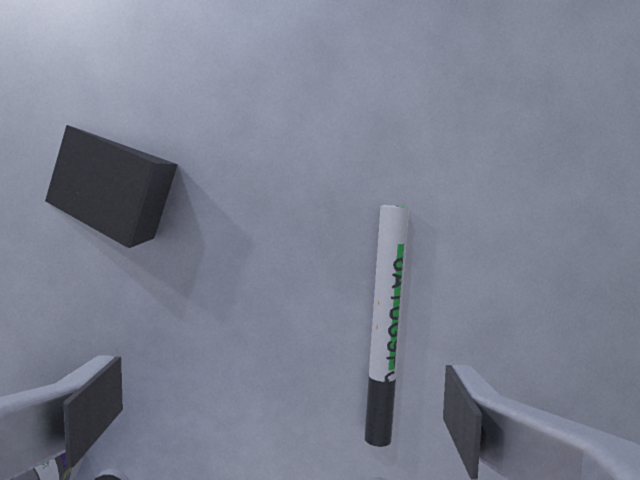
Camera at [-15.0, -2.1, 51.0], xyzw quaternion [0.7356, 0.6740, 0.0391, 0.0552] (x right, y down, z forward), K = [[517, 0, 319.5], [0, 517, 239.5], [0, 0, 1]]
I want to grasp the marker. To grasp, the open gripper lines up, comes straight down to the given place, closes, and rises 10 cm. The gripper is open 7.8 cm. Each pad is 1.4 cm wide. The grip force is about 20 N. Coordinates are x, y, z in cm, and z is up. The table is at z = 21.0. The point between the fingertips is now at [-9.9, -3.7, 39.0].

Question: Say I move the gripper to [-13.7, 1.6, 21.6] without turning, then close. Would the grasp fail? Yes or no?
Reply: Yes

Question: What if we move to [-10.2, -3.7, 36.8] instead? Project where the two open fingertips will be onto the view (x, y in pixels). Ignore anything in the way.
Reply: [152, 341] and [425, 348]

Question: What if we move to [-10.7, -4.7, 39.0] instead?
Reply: [76, 357] and [398, 366]

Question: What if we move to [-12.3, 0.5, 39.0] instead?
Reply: [284, 273] and [618, 281]
